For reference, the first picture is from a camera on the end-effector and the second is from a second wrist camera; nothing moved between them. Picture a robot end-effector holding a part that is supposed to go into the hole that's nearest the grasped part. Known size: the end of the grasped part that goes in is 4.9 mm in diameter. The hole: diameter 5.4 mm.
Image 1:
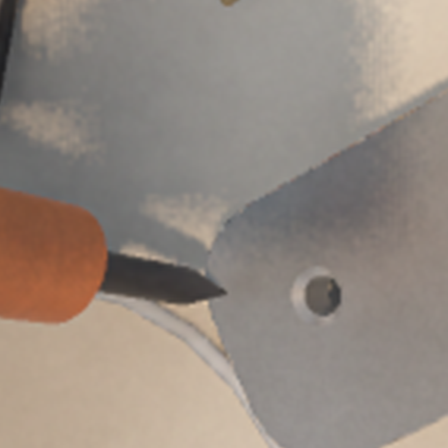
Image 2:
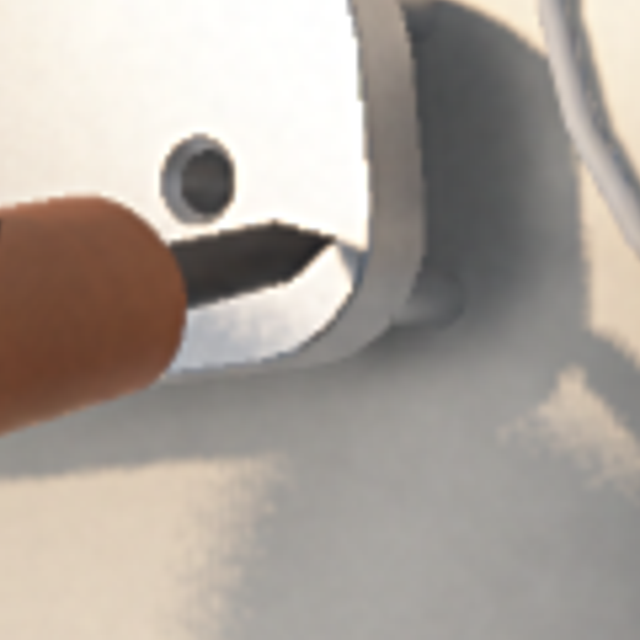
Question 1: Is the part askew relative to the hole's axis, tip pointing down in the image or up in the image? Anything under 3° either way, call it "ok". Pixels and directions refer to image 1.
Down
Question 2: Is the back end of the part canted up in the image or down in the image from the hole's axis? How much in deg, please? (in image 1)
Up, 11.7°
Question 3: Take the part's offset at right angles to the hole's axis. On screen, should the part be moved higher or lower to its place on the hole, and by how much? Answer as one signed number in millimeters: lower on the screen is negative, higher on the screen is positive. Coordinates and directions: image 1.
-2 mm
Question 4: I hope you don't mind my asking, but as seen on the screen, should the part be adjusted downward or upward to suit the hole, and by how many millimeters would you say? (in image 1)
Downward, 2 mm
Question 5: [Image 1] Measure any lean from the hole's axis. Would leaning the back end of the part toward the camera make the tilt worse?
No
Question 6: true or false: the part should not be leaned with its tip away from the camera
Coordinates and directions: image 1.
false
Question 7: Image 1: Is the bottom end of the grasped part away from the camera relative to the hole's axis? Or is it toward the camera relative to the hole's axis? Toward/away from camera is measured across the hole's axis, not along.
Away
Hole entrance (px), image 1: (318, 296)
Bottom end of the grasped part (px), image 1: (224, 293)
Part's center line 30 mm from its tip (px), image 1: (41, 260)
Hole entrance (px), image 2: (198, 180)
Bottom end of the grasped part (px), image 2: (332, 238)
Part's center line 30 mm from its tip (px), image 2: (70, 302)
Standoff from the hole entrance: 0 mm
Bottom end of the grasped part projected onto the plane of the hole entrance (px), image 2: (333, 238)
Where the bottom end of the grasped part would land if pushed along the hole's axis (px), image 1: (225, 293)
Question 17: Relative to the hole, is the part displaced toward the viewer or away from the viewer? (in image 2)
Toward the viewer
